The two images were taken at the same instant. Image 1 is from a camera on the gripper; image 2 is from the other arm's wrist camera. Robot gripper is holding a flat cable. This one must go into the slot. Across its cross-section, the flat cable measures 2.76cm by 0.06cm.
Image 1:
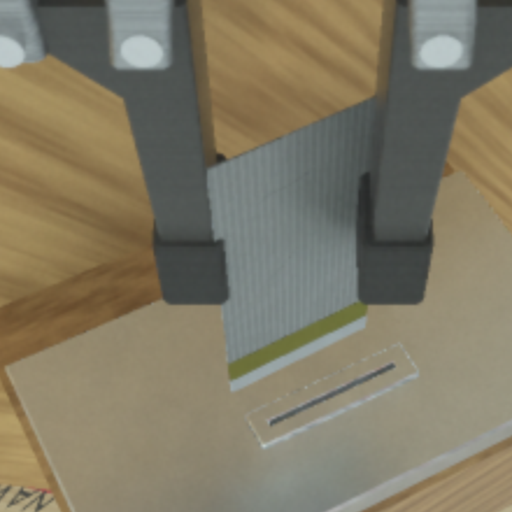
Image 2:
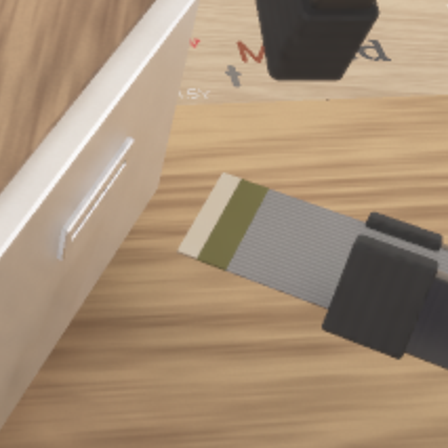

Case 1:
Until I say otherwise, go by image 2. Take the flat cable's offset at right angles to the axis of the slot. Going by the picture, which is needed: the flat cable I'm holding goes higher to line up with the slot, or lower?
lower

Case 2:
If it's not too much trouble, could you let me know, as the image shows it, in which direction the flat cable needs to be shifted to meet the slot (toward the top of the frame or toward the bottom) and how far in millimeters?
Toward the bottom of the frame, 5 mm

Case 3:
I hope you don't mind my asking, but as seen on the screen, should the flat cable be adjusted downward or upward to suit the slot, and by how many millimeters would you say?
Downward, 5 mm

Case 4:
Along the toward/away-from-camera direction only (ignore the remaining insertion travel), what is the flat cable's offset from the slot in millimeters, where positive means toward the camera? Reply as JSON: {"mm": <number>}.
{"mm": -6}

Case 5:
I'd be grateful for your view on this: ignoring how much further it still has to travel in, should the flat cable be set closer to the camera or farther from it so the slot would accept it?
closer

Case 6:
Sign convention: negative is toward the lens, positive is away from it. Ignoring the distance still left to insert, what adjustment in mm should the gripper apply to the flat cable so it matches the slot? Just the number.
-6
